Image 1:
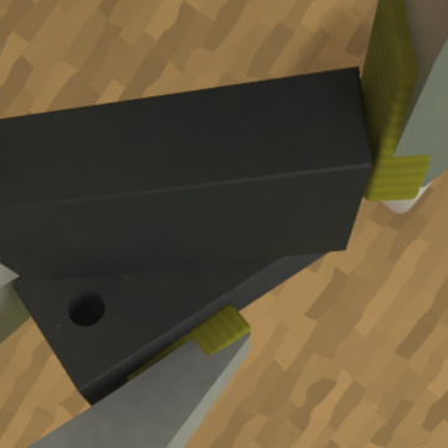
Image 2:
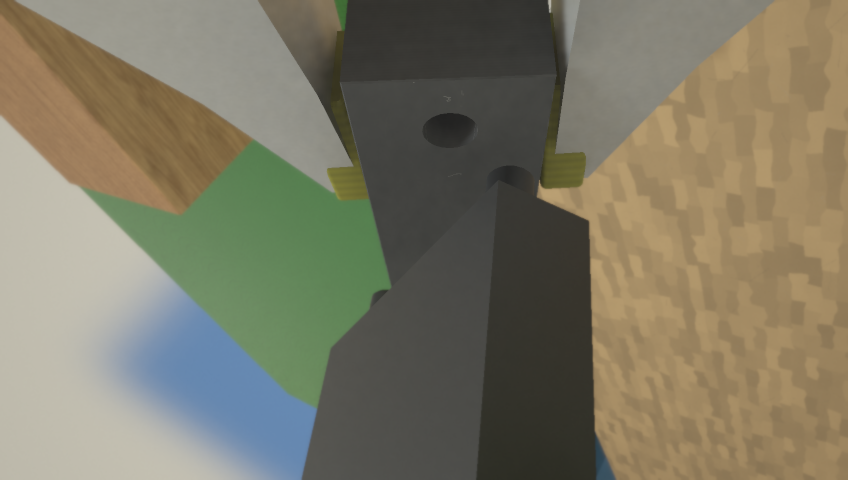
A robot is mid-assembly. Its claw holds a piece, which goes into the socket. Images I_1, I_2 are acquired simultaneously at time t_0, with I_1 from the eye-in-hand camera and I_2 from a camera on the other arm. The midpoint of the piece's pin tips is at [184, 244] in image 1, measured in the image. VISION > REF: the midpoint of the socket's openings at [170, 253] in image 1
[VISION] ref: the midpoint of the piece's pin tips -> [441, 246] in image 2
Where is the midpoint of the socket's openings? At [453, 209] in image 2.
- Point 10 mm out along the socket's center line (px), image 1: [166, 234]
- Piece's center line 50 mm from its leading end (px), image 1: [142, 158]
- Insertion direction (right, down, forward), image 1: [0.18, 0.35, 0.92]
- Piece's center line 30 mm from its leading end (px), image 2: [418, 420]
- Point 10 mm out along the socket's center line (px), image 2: [454, 262]
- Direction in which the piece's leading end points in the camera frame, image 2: [0.12, -0.81, 0.57]
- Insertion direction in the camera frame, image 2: [0.01, -0.88, 0.48]
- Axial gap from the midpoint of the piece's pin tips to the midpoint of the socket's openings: 5.7 mm
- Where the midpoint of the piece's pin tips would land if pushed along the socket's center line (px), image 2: [441, 216]
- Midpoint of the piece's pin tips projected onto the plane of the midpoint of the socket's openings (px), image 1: [186, 254]
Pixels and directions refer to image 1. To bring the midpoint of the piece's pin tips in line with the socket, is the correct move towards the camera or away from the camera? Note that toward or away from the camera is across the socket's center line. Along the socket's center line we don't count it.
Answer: Away
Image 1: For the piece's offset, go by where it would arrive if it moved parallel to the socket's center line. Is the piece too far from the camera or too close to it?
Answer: Too close to the camera, by 1.0 mm.
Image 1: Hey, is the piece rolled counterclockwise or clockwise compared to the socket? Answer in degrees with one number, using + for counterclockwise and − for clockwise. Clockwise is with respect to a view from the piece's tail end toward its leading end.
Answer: -30
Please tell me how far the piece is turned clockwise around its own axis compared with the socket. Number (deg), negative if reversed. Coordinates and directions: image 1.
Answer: +30
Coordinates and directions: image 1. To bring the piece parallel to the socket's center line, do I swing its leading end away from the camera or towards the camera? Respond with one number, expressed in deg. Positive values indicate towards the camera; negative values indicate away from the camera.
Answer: +8
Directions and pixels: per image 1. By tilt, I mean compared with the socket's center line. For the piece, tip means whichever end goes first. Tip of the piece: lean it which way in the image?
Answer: Left
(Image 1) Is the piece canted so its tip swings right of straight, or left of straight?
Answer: Right
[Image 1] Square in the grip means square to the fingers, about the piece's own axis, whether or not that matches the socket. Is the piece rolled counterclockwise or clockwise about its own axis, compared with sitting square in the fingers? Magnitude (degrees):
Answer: Counterclockwise, 2 deg
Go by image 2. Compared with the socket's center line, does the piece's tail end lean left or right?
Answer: Left
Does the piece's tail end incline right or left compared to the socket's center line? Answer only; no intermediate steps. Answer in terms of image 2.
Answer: Left
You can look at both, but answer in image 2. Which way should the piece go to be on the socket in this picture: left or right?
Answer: right
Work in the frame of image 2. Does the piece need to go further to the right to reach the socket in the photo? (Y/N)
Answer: Y
